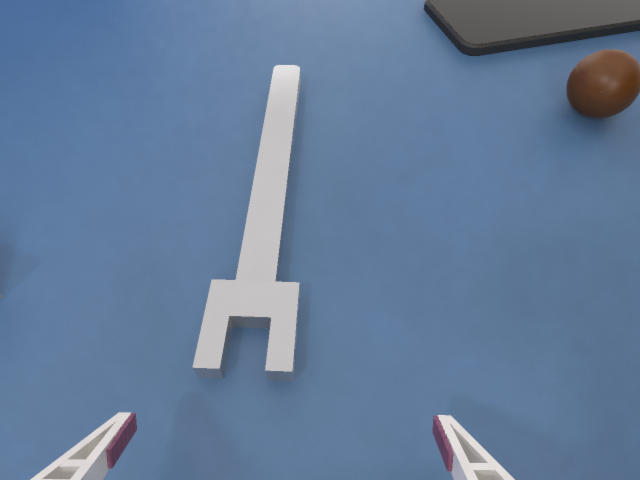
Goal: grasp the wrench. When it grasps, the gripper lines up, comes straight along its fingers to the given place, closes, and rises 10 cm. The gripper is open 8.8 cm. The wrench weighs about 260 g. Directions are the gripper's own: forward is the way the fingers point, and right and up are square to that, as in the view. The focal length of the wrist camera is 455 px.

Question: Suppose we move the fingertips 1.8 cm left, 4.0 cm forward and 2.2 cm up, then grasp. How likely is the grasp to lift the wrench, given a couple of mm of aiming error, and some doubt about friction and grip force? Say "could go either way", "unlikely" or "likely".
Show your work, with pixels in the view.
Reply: Open fingertips: [126, 303] and [362, 305]
Their height above the table: 1.4 cm
Way in: clear.
Between the pads: nothing. They close 0.3 cm to the side of it.
Answer: unlikely
